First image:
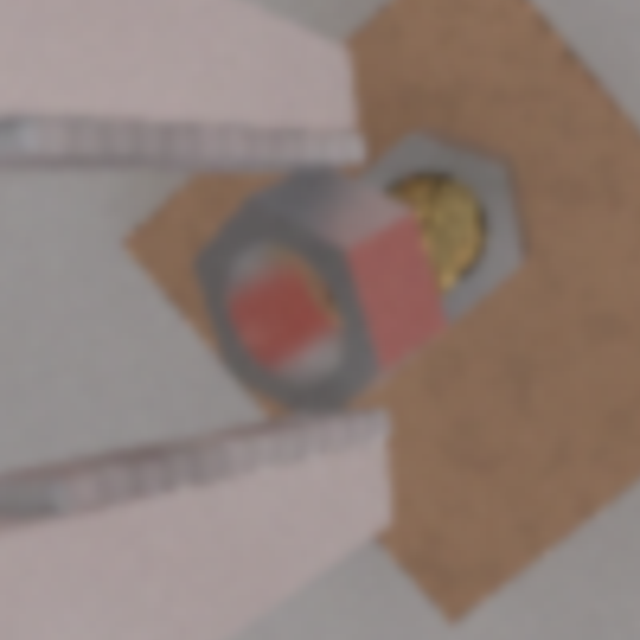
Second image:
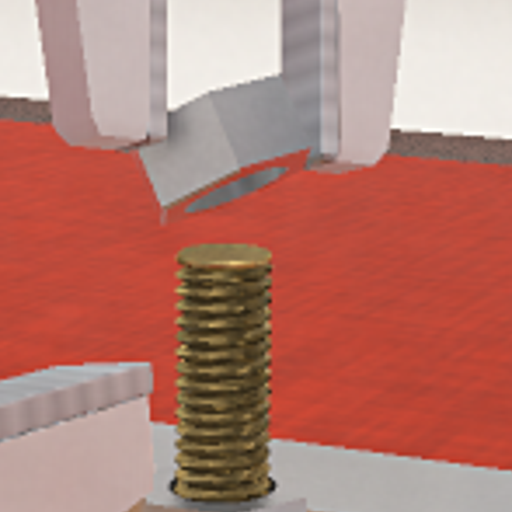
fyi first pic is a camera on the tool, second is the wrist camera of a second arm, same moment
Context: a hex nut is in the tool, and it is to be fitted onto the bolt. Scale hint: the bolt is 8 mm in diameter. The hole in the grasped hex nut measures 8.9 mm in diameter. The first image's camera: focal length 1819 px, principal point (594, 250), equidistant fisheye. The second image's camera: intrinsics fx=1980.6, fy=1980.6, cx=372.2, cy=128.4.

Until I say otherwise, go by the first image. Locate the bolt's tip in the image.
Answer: (379, 278)
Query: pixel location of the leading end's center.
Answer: (354, 272)
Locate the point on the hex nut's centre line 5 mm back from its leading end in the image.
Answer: (302, 303)
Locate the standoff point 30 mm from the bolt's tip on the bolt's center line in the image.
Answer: (261, 392)
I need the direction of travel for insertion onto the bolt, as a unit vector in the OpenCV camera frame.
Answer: [0.08, -0.17, 0.98]
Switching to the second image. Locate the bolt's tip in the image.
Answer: (224, 252)
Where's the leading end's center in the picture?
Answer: (236, 189)
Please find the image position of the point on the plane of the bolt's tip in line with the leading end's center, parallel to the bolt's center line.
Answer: (235, 249)
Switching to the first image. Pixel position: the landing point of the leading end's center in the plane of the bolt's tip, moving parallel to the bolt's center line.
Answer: (370, 258)
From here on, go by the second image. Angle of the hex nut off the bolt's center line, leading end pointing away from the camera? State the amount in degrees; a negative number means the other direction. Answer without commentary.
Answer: -20
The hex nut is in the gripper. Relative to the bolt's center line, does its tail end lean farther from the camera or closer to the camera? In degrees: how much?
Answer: 20° farther
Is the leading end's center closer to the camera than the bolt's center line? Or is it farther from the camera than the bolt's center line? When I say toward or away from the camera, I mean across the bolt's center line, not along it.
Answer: farther
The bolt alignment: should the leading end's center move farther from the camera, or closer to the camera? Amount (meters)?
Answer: 0.0011 m closer
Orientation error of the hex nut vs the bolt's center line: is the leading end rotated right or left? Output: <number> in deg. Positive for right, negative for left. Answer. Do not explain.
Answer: 23
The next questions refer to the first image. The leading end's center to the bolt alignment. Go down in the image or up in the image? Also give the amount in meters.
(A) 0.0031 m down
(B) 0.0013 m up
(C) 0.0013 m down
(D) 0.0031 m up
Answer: C
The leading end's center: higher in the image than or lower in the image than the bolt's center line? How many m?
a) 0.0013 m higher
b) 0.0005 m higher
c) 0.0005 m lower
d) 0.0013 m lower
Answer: a
